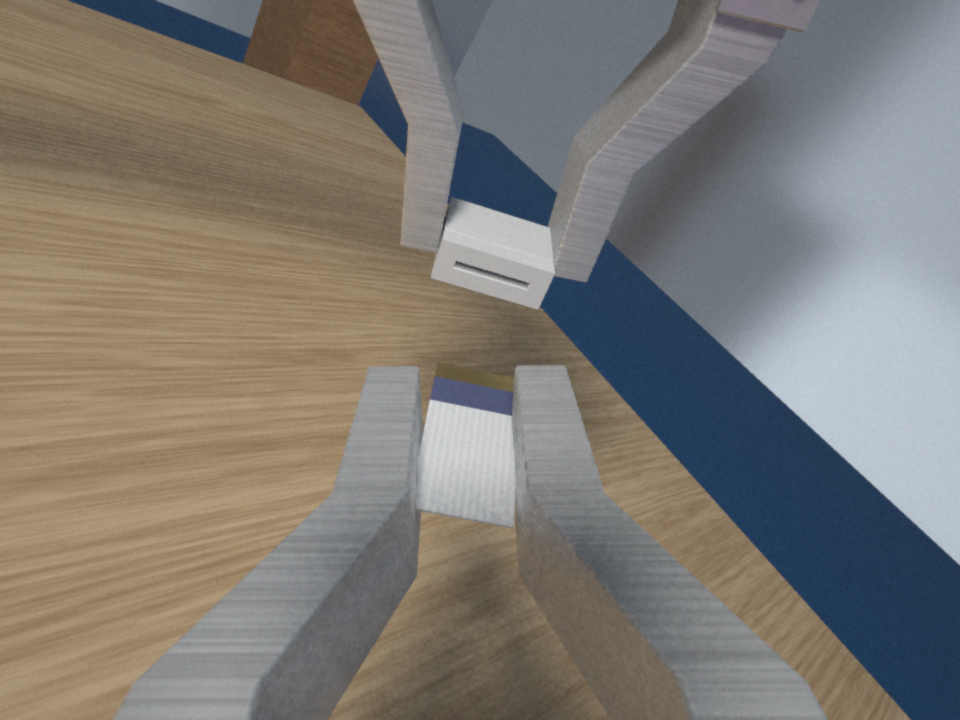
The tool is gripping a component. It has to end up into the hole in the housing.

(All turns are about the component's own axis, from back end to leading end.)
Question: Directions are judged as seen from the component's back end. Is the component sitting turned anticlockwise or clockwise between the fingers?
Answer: Clockwise
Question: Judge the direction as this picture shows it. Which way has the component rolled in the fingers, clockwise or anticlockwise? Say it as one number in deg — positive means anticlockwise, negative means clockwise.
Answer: -10
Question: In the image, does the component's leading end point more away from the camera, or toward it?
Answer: Away
